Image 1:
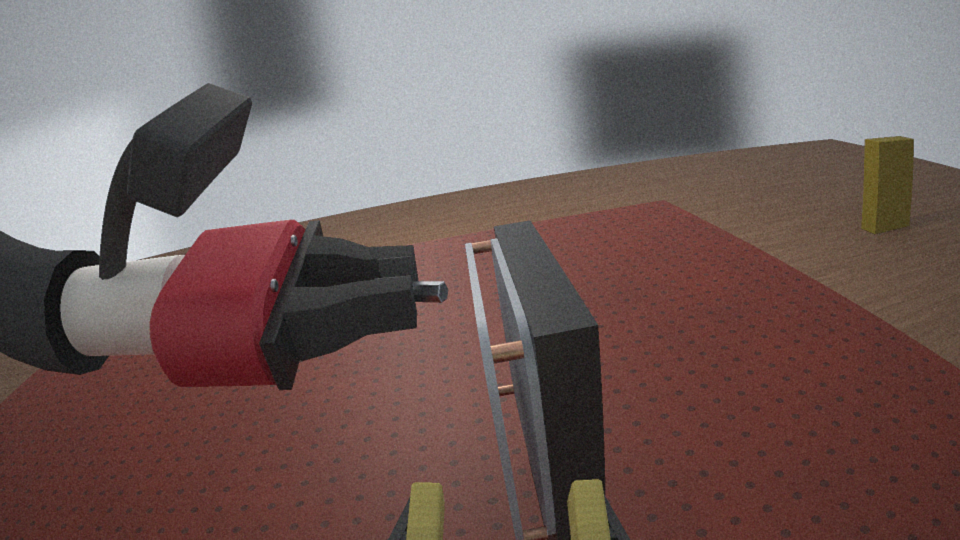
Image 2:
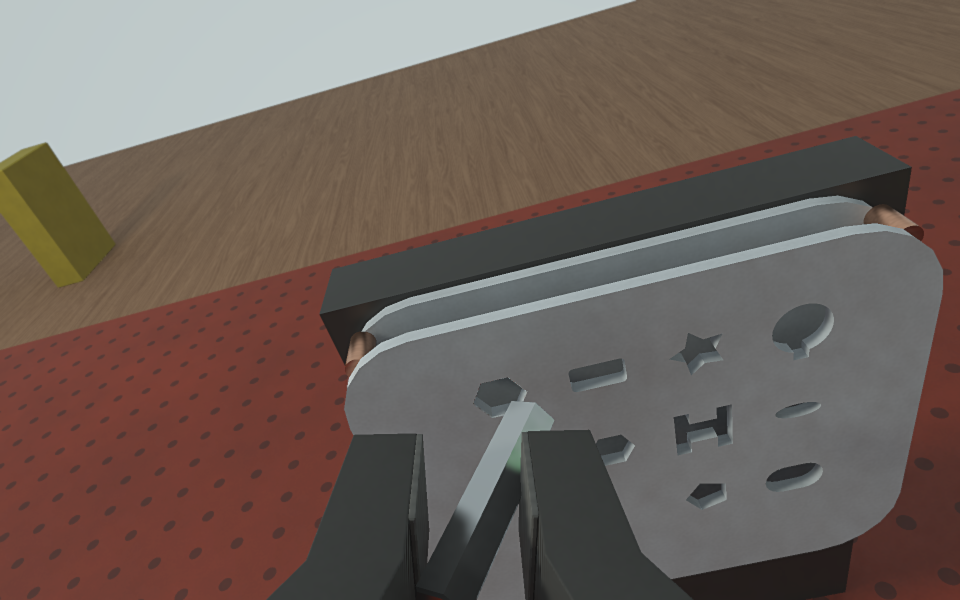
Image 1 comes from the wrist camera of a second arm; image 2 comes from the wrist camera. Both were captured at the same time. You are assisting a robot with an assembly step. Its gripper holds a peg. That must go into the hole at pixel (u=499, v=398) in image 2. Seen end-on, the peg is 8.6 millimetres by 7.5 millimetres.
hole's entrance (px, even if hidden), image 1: [473, 293]
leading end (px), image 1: [443, 292]
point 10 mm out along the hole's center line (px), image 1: [449, 298]
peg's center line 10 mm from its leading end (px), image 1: [422, 291]
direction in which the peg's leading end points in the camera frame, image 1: [0.89, -0.01, -0.45]
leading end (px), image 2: [531, 416]
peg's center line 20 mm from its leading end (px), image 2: [481, 521]
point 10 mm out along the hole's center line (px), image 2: [504, 438]
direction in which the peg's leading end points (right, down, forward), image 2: [0.41, -0.61, 0.68]
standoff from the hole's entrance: 11 mm
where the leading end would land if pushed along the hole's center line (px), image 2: [523, 370]
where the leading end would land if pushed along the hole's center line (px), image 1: [472, 287]
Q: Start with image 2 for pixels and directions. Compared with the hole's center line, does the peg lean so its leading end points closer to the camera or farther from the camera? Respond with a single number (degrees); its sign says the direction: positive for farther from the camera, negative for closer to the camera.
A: -4.5
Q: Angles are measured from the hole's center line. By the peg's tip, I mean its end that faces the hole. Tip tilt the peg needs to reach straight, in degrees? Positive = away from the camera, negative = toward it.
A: +4.5°
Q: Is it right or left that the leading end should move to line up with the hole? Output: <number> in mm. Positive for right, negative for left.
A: -5
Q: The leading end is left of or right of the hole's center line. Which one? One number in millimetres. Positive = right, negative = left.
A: 5
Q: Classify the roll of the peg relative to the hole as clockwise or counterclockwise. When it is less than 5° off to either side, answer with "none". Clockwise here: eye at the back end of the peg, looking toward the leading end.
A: counterclockwise
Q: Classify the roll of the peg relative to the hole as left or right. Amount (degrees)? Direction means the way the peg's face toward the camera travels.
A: 6.6° left
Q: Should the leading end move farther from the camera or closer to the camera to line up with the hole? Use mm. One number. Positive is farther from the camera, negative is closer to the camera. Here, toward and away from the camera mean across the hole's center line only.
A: 6
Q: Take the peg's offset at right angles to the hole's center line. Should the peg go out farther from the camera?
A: Yes
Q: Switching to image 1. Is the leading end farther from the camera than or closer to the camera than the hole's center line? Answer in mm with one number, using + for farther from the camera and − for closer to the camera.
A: -7
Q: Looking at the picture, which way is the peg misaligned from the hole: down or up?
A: Up
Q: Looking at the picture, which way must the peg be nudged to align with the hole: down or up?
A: Down
